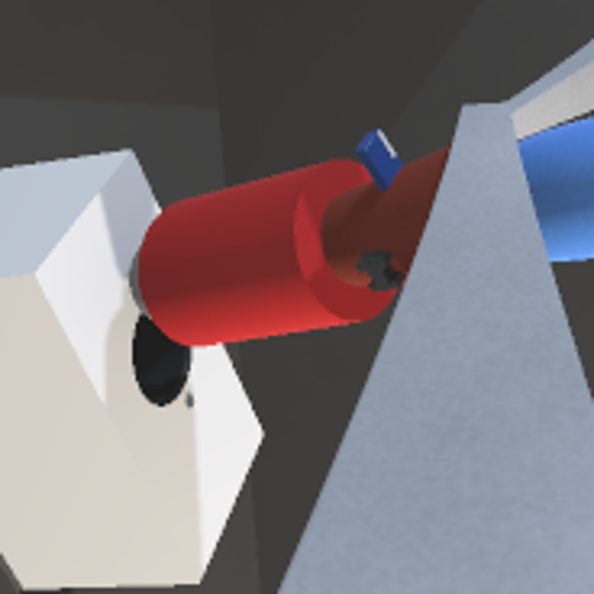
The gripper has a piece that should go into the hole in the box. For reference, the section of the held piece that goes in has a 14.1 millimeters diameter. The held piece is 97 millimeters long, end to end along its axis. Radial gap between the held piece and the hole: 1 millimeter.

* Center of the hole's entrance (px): [163, 349]
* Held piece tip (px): [163, 278]
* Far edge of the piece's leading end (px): [195, 275]
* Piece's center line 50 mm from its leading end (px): [401, 228]
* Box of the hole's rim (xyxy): [135, 299, 189, 400]
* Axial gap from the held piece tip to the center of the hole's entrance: 3.6 mm
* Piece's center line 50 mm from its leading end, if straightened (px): [456, 245]
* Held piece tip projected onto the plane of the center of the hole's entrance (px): [144, 280]
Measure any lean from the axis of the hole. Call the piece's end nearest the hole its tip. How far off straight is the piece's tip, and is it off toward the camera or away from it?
18.2°, away from the camera
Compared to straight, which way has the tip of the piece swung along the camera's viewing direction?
Away from the camera
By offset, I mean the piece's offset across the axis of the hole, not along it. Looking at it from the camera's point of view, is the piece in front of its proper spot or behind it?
front
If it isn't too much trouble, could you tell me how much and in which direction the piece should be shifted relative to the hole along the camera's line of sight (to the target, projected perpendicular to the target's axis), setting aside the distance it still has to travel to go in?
5.0 mm away from the camera
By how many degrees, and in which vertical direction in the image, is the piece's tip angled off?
3.0° down
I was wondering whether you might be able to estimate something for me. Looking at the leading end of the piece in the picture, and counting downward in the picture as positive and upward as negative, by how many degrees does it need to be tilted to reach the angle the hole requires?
-3.0°
